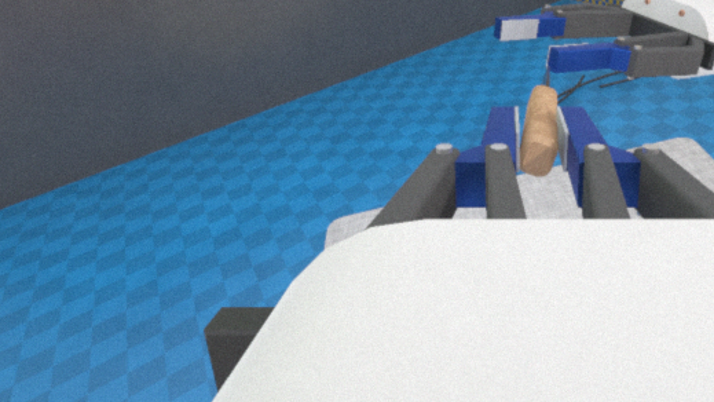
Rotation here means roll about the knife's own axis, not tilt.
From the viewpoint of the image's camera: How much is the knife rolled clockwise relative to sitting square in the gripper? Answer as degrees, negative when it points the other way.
18.2
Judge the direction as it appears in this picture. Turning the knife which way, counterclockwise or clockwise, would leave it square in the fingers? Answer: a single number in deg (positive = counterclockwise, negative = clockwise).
18.2
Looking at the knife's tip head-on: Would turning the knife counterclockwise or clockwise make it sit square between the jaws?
clockwise
